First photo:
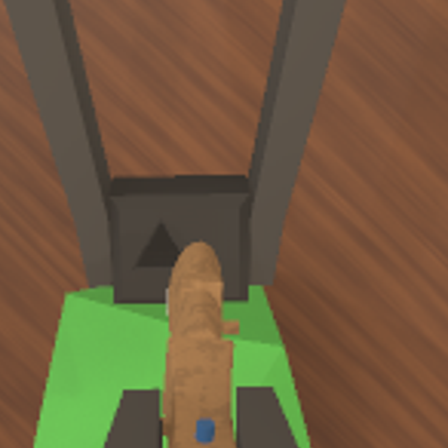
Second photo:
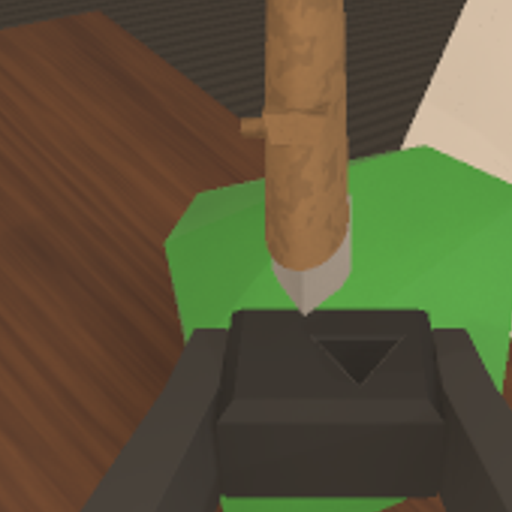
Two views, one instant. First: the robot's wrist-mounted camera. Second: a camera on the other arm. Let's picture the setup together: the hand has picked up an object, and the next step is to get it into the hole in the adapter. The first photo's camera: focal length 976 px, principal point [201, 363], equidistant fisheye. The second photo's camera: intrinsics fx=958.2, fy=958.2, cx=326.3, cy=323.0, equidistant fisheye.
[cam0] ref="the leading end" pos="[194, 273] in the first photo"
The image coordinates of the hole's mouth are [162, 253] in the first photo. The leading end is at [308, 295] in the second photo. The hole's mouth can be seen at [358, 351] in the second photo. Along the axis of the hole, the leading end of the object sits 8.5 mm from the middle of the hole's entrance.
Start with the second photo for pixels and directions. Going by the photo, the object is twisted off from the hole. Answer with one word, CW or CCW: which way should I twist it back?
CCW
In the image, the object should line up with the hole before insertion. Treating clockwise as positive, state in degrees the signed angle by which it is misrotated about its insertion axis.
+6°
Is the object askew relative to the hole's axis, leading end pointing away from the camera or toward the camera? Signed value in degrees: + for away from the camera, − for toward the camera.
0
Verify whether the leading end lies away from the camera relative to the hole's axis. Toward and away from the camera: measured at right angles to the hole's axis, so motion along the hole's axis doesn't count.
yes
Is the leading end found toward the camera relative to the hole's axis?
no
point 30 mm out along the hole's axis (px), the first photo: [159, 311]
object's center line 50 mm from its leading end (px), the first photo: [198, 393]
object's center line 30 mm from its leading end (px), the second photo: [306, 85]
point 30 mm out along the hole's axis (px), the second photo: [362, 155]
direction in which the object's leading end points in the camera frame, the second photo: [0.00, 0.81, 0.58]
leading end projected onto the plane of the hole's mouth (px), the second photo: [309, 345]
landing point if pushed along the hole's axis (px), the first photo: [194, 258]
